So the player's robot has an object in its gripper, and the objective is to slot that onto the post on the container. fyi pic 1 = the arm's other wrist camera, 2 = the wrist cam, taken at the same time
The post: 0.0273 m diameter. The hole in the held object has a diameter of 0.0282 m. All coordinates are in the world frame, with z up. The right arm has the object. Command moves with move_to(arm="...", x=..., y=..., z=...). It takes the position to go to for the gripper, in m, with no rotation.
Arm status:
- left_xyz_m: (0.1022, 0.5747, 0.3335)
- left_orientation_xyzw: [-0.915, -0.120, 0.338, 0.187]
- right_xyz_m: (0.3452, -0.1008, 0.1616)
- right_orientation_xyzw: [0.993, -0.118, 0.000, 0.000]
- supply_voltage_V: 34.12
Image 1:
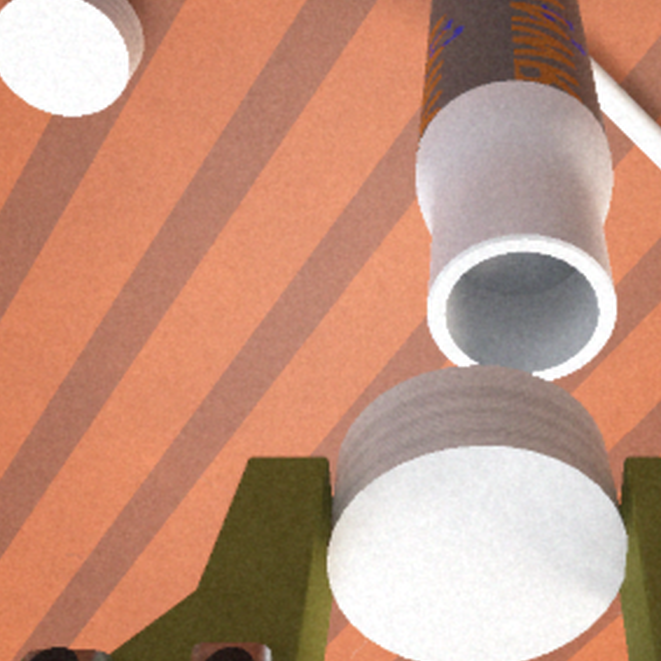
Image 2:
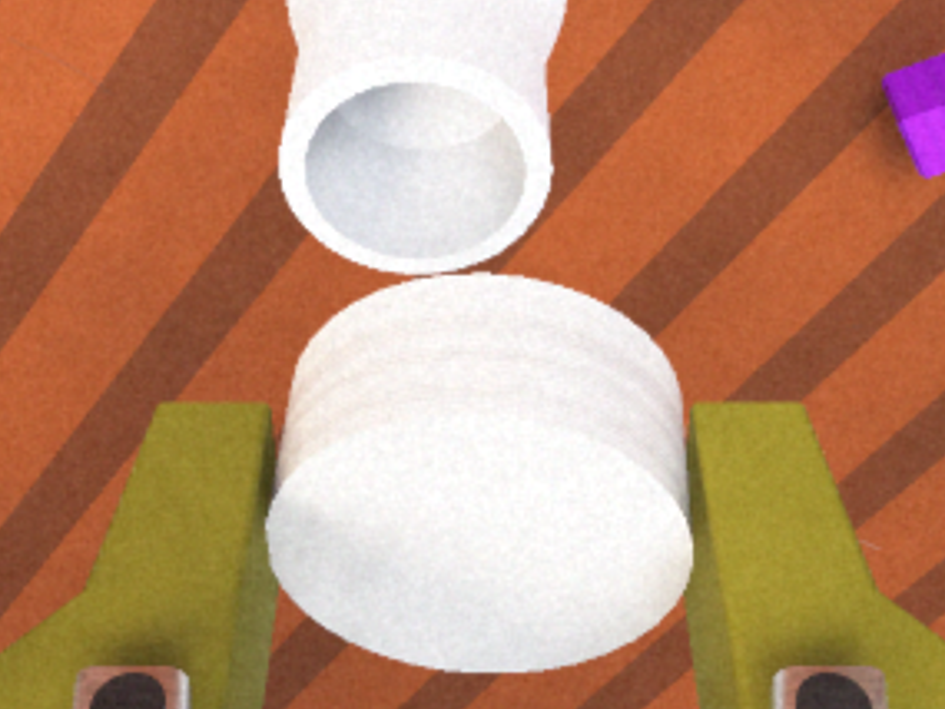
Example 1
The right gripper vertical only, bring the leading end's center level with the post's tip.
move_to(arm="right", x=0.3452, y=-0.1008, z=0.1308)
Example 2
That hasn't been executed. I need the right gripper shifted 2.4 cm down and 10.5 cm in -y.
move_to(arm="right", x=0.3452, y=-0.2058, z=0.1376)
